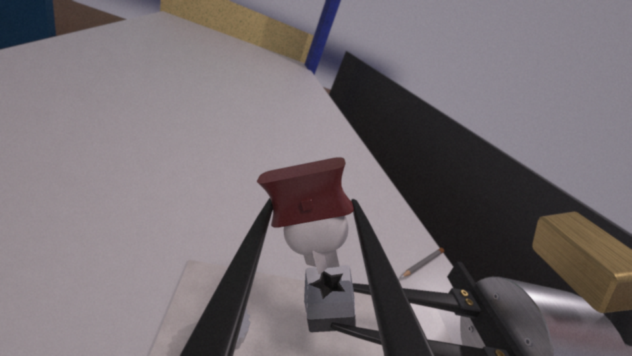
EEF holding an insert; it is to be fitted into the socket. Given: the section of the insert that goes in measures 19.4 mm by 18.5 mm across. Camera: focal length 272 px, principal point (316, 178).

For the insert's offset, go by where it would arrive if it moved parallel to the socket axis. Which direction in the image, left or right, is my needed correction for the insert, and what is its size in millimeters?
Right, 1.0 mm
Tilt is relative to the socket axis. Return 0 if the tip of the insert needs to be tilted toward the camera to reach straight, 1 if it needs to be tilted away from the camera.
1
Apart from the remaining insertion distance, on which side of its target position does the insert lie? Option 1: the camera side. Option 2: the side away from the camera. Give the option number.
1
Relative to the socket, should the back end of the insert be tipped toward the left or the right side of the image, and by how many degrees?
Toward the right side, 6 degrees
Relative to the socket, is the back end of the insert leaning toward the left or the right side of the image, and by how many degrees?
Toward the left side, 6 degrees
